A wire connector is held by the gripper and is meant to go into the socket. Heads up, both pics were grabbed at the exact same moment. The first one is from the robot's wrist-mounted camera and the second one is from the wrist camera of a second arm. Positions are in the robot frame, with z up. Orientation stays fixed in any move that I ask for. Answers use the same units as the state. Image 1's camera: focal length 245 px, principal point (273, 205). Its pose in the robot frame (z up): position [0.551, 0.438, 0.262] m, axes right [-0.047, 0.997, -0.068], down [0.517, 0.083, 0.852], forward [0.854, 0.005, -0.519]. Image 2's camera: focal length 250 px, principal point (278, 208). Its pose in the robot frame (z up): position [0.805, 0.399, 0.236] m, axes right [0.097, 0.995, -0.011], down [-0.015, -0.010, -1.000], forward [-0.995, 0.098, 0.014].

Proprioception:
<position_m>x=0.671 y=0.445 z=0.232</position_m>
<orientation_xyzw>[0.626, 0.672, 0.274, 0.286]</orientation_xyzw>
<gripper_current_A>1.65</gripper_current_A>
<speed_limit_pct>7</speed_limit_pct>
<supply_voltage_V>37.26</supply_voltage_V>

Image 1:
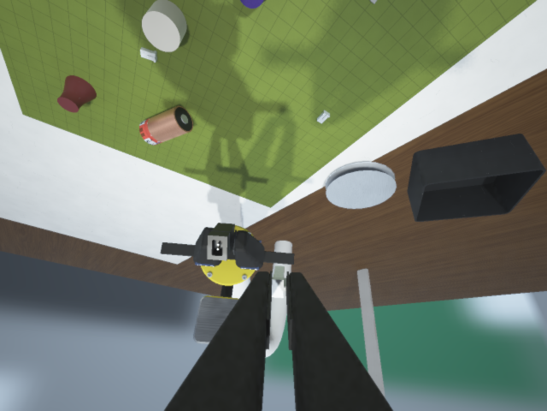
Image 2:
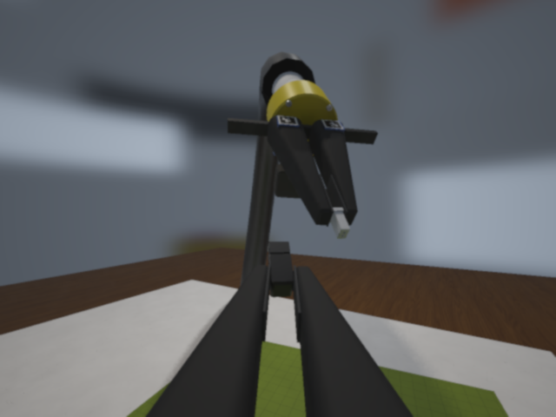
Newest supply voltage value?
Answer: 37.26 V

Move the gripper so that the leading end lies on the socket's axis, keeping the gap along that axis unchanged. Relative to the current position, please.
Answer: x=-0.007 y=-0.033 z=-0.008

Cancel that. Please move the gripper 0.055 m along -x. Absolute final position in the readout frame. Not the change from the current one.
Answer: x=0.616 y=0.445 z=0.232
